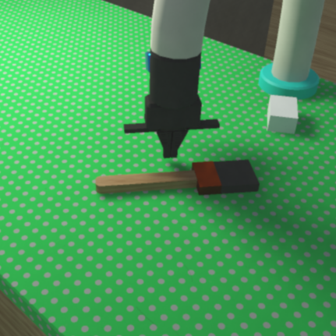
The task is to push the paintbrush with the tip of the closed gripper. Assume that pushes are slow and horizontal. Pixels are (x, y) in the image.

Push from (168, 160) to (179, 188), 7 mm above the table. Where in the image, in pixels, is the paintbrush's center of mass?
(192, 178)

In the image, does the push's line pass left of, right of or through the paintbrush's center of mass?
Left of it

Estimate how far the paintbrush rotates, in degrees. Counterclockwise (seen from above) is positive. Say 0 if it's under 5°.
20
